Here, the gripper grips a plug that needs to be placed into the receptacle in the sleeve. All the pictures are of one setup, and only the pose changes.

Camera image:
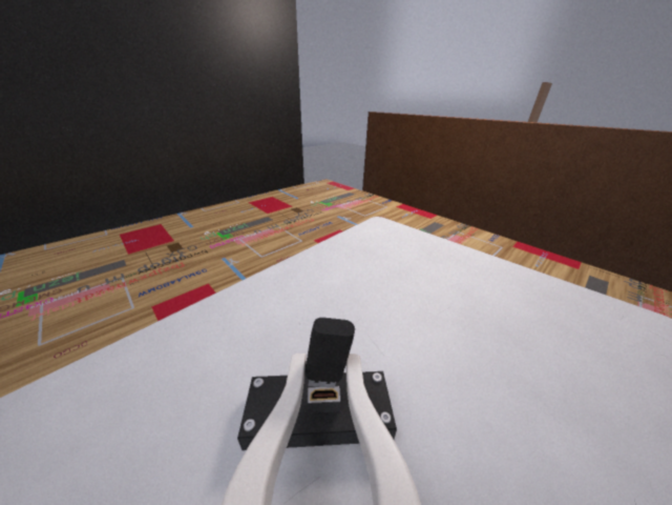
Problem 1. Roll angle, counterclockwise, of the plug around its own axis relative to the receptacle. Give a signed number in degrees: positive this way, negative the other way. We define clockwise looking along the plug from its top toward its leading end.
-3
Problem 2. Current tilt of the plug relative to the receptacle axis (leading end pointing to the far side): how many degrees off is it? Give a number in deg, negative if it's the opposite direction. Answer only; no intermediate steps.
0
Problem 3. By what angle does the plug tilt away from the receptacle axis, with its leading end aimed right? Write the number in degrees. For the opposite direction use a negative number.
-8
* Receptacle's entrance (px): [324, 394]
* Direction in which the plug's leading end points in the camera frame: [-0.16, 0.84, 0.52]

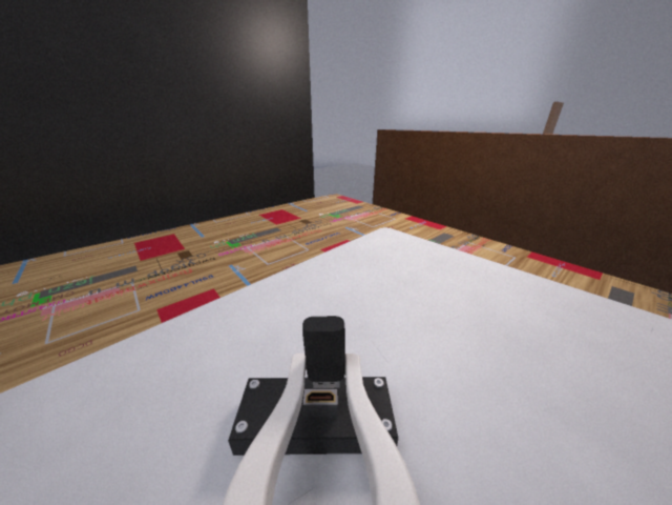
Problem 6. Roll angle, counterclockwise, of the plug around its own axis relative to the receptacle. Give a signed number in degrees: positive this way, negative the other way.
0
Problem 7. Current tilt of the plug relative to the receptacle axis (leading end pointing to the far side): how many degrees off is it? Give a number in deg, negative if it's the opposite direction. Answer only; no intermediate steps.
2
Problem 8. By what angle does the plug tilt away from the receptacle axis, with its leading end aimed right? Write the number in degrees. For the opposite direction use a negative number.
1
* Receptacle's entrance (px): [320, 396]
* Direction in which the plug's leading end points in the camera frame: [0.01, 0.87, 0.49]
